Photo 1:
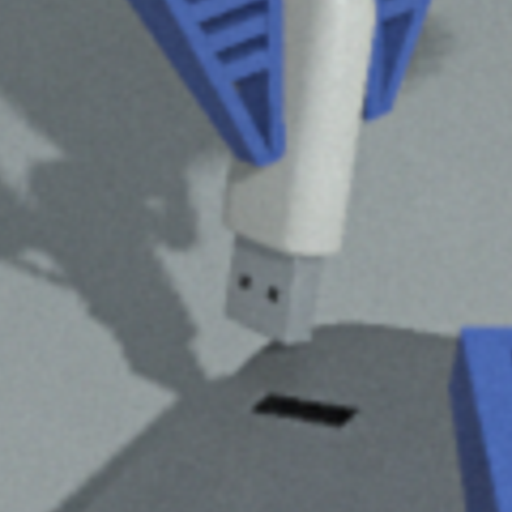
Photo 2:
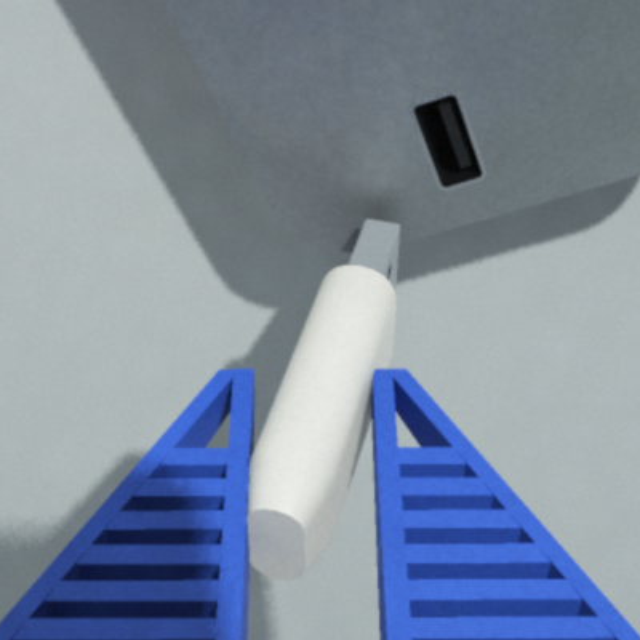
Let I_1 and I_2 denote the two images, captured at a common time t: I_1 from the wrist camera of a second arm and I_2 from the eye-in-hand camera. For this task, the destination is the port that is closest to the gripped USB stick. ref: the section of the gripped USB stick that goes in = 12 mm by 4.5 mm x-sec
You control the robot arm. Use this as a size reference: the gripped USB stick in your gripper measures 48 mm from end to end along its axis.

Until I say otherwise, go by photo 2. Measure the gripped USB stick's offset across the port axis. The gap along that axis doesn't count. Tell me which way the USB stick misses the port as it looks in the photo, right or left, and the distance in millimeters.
Left, 10 millimeters
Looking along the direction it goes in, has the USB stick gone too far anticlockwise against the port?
No
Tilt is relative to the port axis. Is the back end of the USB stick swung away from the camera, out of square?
No
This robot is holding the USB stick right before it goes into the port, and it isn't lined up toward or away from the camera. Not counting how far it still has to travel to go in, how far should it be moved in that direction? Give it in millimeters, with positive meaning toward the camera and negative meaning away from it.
+14 mm
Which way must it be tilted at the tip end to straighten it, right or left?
left
